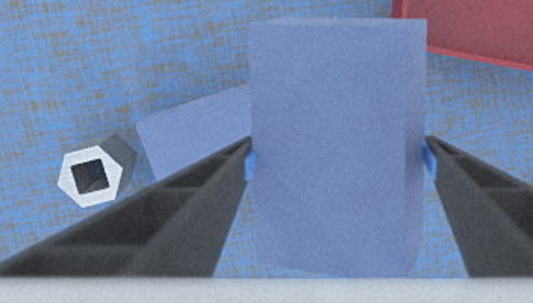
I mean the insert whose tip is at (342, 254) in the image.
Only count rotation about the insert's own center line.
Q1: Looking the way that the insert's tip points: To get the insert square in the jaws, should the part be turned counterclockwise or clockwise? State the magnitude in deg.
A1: 18.4° counterclockwise

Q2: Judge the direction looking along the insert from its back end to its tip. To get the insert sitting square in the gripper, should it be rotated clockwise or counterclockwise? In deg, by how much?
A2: 18.4° counterclockwise

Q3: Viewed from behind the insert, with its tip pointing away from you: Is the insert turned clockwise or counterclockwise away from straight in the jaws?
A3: Clockwise

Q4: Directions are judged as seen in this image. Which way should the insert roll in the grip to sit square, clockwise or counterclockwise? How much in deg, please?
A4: 18.4° counterclockwise
